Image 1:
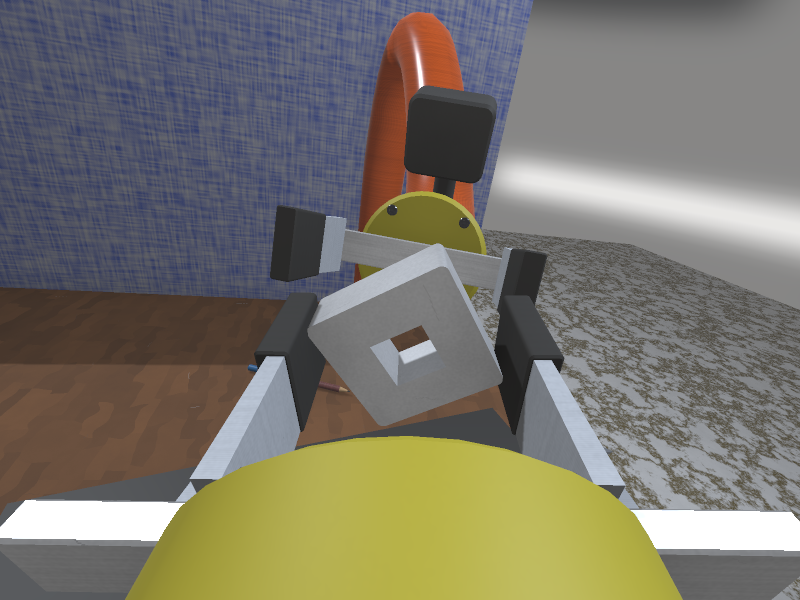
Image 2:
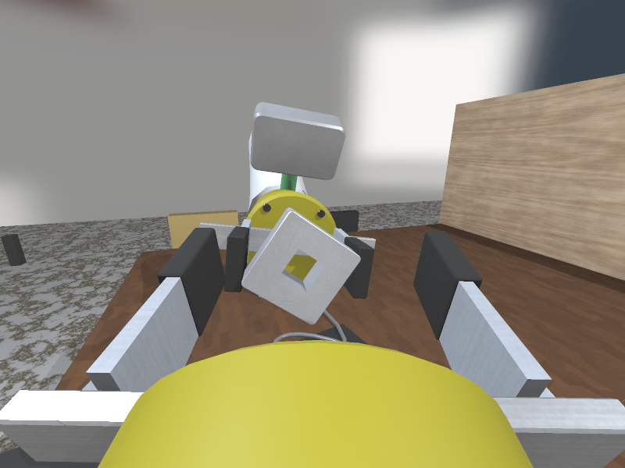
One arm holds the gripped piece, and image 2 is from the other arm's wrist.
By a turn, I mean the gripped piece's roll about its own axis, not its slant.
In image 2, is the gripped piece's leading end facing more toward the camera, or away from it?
Toward
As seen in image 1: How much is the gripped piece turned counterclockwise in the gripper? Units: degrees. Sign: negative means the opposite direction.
+28.0
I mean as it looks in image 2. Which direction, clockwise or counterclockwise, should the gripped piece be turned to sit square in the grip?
Counterclockwise
